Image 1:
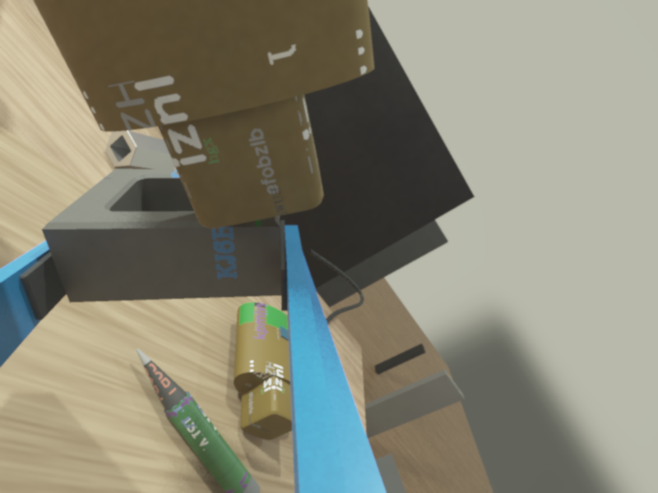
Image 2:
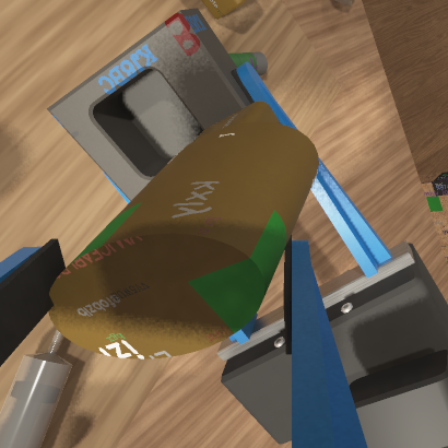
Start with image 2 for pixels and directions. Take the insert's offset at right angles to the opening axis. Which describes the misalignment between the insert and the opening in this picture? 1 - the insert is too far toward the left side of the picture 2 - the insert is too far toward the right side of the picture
2

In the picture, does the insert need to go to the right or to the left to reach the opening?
It needs to go to the left.

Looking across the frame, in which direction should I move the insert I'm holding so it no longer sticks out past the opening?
To the left.

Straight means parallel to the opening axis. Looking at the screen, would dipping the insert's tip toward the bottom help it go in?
Yes

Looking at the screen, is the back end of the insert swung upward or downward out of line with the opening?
downward

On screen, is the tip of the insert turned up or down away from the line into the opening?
up

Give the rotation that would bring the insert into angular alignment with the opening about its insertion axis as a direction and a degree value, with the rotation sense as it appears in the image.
anticlockwise 3 deg

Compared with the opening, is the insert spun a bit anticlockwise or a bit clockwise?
clockwise

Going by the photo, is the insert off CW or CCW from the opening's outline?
It's off 3° CW.

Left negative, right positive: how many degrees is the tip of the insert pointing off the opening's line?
10°

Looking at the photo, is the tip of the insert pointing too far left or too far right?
It's pointing too far right.

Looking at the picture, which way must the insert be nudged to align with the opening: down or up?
Up

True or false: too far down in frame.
True

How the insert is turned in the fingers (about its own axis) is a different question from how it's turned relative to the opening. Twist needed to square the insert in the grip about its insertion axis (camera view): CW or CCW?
CW

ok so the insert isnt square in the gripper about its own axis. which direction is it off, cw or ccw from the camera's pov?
ccw
